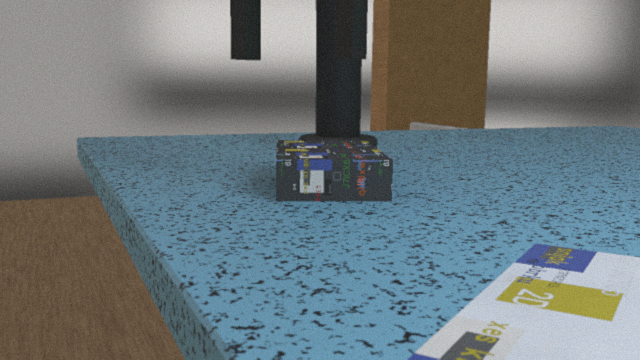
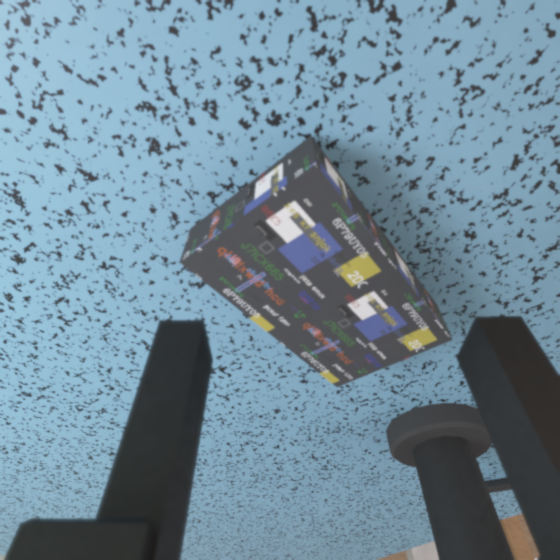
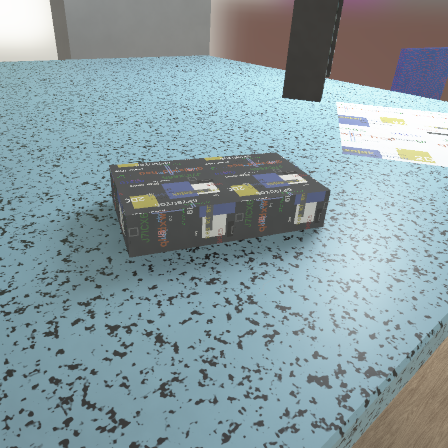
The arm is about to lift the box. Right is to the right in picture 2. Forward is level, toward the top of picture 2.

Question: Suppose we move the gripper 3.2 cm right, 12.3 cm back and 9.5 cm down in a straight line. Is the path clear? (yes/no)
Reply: no
